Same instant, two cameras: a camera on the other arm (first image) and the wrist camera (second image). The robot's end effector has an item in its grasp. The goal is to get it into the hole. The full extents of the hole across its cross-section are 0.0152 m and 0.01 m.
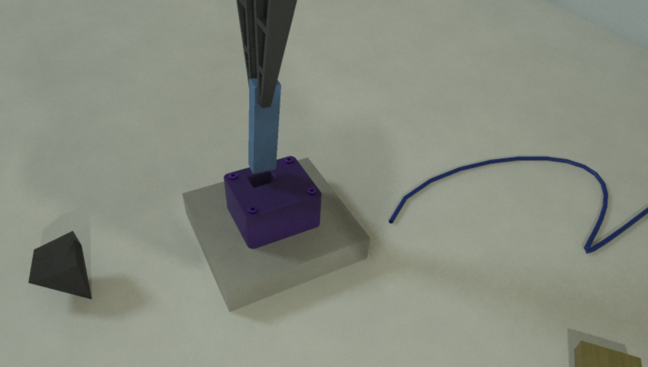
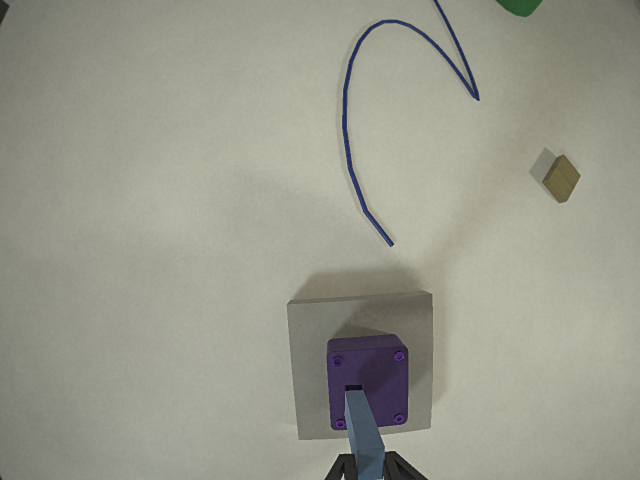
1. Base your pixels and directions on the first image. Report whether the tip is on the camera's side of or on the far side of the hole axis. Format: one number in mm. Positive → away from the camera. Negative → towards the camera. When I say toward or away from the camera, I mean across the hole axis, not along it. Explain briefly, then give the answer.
The first image: tip at (262, 167), hole at (262, 178)
The second image: tip at (353, 402), hole at (355, 397)
Let g be the gap along the axis, d the offset away from the first image's camera, and s the offset to the right in the first image
s ≈ 0.2 mm
In the first image it looks 7.1 mm out along the axis: 0.75 g + 0.66 d = 7.1
In the second image it looks -1.3 mm across the axis (right is positive): -0.89 d + 0.46 s = -1.3
Solving: g = 8.1 mm, d = 1.6 mm
Answer: +1.6

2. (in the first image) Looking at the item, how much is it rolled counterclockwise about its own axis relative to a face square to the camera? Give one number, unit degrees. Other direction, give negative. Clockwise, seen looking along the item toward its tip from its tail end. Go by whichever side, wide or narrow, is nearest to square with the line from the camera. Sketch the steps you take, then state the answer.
Across its tip, its midline runs from (251, 169) to (272, 165)
Square to the camera, that would run from (250, 166) to (273, 167)
So it's rolled about 21° counterclockwise
Answer: +21

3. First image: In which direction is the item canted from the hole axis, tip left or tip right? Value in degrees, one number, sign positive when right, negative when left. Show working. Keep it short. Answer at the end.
Tip at (262, 167)
30 mm back along its center line: (263, 127)
If it were straight, that would be at (260, 126)
The difference has a component of 3.4 px right
At about 1.76 px/mm, that's 3.4 / 1.76 = 1.9 mm
Its tail end leans asin(1.9 / 30) = 4° that way, so its tip points left
Answer: -4
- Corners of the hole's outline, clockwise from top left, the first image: (247, 177), (270, 170), (276, 180), (253, 187)
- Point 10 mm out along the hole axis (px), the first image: (261, 166)
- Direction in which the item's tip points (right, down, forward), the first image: [-0.11, 0.74, 0.67]
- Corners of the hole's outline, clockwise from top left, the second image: (345, 385), (364, 384), (365, 408), (346, 410)
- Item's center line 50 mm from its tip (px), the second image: (367, 451)
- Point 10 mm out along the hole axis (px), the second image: (356, 405)
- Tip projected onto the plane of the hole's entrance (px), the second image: (352, 396)
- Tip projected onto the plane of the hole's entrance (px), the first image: (262, 177)
